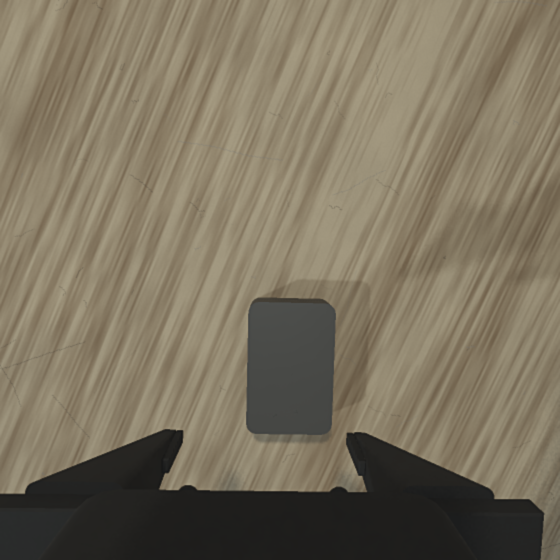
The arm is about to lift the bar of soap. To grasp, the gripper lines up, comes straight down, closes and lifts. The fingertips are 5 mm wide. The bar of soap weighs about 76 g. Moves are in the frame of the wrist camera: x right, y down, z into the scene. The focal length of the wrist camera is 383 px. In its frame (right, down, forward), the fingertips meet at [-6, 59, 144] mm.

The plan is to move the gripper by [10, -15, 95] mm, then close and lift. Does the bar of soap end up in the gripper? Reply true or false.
true
